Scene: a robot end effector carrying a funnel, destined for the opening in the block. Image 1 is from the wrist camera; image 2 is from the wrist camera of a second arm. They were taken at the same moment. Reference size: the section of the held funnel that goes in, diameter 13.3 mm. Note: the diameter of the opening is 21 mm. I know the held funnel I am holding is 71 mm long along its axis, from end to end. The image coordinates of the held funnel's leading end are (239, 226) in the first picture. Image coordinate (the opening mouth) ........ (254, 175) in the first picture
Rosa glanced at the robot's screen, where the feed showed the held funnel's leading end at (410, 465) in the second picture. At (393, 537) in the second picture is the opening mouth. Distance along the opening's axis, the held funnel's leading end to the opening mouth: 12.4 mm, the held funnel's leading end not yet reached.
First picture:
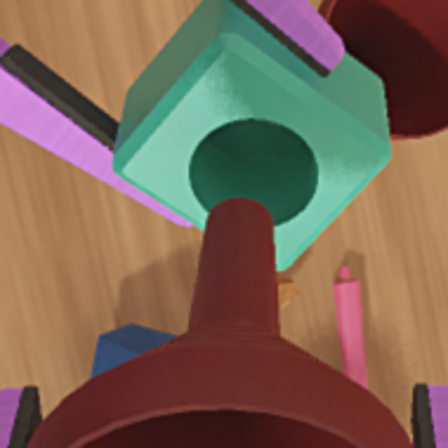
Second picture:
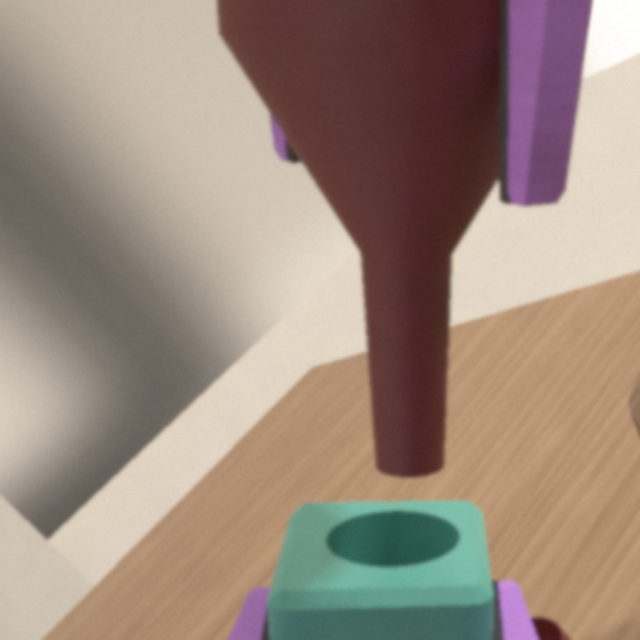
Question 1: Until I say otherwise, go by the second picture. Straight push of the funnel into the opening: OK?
No. Shift the funnel 2.8 mm left. Then push it straight in.
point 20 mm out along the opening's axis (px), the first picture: (251, 242)
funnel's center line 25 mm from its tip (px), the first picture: (234, 321)
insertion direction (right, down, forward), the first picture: [-0.12, -0.56, 0.82]
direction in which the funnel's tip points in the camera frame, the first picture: [-0.12, -0.56, 0.82]
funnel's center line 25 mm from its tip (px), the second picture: (407, 306)
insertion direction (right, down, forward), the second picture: [-0.04, 0.93, 0.35]
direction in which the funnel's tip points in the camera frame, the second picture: [-0.04, 0.93, 0.35]
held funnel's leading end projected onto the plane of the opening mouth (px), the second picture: (411, 537)
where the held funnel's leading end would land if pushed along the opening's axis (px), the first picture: (242, 185)
